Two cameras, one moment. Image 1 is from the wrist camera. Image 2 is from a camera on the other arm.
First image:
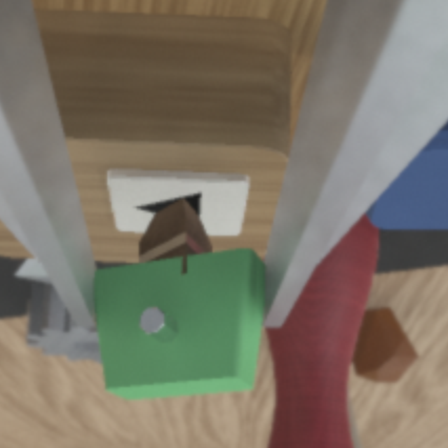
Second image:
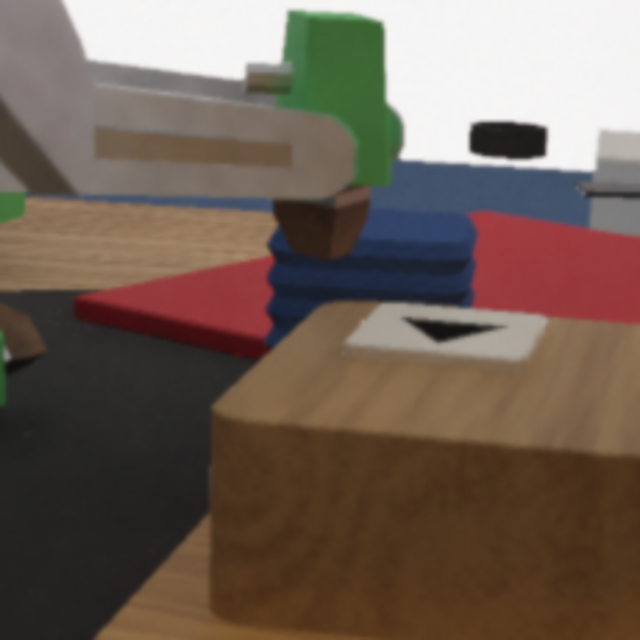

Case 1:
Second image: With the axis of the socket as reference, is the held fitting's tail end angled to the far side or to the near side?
far side

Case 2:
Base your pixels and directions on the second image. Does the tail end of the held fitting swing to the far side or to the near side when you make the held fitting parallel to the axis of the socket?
near side

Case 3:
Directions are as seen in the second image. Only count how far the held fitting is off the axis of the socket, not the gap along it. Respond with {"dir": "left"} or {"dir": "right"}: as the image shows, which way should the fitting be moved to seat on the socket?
{"dir": "right"}

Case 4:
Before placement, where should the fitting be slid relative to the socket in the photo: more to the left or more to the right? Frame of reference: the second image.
It should be slid more to the right.

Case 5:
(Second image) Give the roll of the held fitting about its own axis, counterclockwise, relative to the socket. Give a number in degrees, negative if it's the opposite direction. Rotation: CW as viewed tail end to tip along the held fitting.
+22

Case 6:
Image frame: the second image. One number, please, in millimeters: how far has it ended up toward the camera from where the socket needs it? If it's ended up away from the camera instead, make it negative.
-4.0 mm

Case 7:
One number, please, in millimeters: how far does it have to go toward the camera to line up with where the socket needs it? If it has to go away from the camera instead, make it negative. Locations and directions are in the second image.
+4.0 mm
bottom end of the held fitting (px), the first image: x=179, y=210
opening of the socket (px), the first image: x=177, y=209
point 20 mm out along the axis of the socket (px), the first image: x=173, y=303
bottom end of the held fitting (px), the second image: x=323, y=254
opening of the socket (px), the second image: x=449, y=328
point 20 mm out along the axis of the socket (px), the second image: x=456, y=185
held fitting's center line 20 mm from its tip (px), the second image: x=330, y=109
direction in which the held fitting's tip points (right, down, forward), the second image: [-0.06, 0.97, 0.23]
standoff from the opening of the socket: 8.8 mm
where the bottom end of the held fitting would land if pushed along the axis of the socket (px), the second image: x=321, y=316
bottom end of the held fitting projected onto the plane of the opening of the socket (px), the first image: x=181, y=164

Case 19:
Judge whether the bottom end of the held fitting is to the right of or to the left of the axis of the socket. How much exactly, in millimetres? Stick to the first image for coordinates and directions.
right, 0.2 mm
